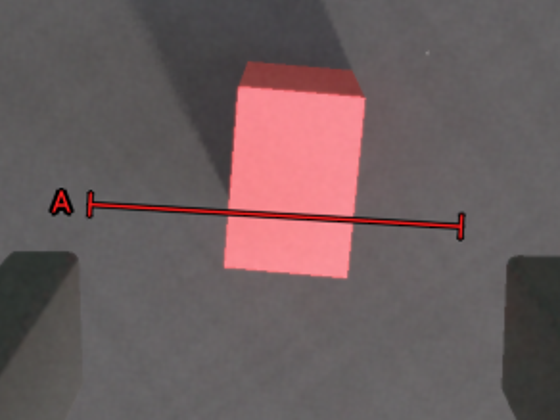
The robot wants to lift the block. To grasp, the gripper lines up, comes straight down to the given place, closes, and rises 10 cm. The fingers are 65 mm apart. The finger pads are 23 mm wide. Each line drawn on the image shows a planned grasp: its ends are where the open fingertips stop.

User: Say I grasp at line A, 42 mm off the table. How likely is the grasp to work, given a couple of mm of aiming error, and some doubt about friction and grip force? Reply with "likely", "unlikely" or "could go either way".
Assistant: unlikely
